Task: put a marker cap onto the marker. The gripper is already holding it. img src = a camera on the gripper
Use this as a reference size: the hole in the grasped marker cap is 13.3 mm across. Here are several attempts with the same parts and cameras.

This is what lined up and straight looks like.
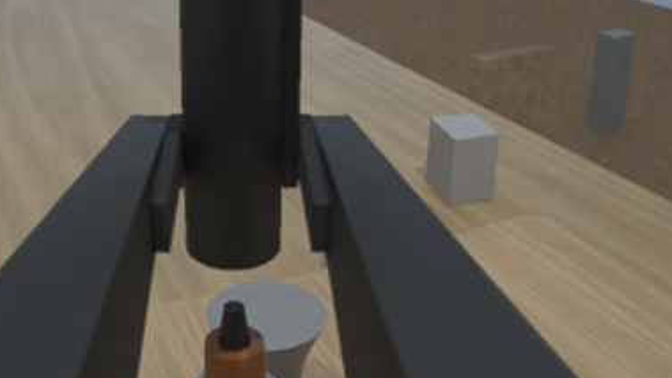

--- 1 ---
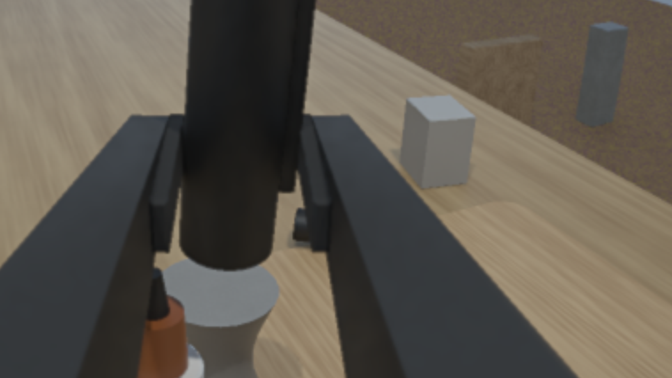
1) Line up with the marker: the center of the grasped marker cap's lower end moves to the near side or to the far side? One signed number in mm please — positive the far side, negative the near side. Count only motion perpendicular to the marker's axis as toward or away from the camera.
-4
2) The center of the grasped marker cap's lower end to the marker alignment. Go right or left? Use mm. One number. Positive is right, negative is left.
-12
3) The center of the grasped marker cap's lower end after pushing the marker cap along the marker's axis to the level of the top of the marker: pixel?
[225, 259]
